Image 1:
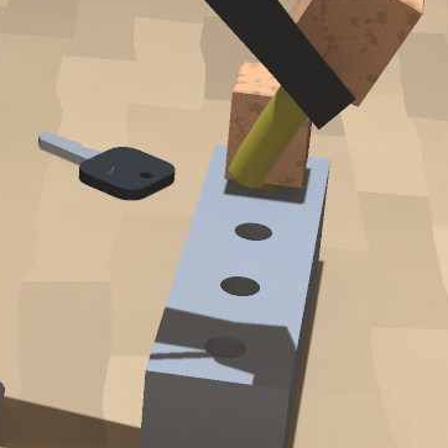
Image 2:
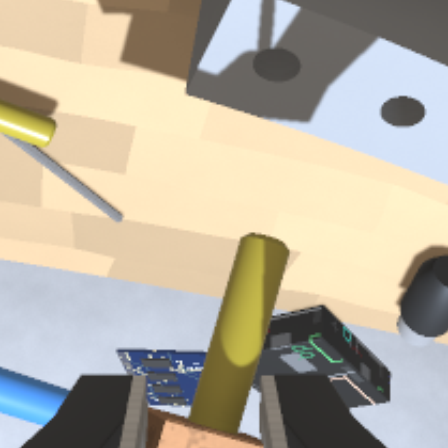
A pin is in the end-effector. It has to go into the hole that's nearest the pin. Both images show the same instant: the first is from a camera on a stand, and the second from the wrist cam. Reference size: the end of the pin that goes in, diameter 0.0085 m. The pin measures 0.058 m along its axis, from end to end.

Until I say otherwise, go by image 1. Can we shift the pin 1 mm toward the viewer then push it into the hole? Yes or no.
No. Swing the pin's back end 24.8° to the left and 5.1° away from the viewer, pivoting on its tip. Then make that move, and guide it straight in.
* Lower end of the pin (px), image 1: x=242, y=177
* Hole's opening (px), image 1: x=225, y=347
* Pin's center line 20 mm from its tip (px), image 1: x=289, y=107
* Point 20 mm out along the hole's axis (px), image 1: x=232, y=268
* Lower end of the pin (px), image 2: x=266, y=239
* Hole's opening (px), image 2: x=276, y=65
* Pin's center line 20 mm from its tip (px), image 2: x=233, y=354
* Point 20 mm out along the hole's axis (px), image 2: x=270, y=139
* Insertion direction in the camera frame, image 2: [0.11, -0.92, 0.37]
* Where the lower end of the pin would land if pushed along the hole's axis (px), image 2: x=280, y=67
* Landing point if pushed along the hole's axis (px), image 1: x=226, y=345
